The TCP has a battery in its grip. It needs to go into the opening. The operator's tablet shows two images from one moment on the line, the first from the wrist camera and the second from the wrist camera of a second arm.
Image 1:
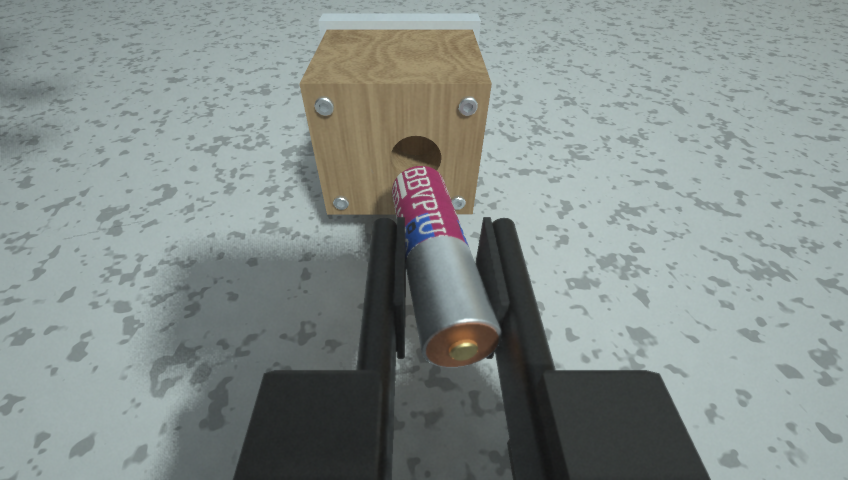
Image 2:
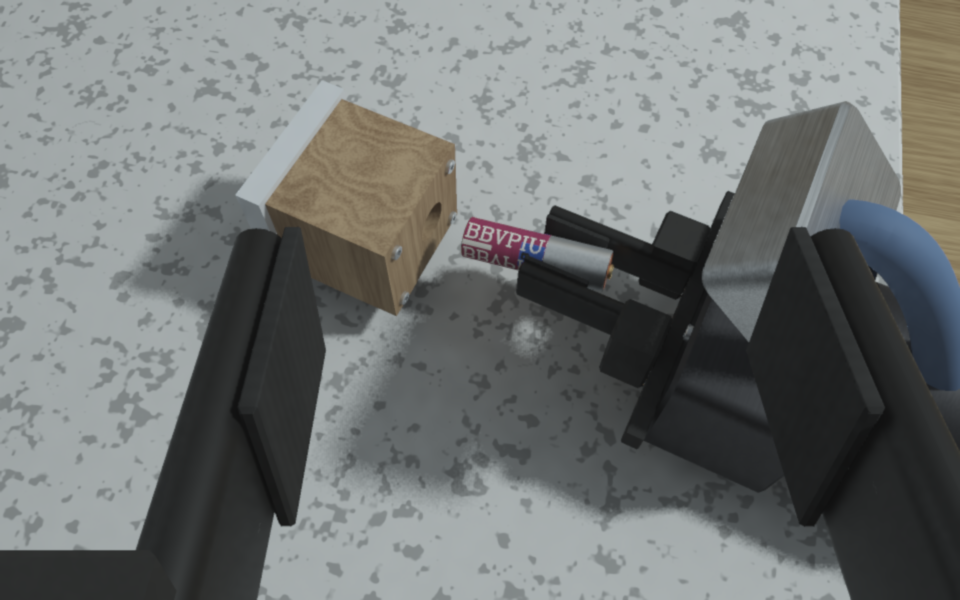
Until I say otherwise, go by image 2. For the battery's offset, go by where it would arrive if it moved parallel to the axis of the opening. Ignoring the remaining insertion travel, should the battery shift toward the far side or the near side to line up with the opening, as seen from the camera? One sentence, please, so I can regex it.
It should shift toward the near side.
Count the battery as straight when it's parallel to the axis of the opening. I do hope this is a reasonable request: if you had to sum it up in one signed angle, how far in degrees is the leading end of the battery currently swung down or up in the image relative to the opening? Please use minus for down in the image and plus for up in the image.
-9°
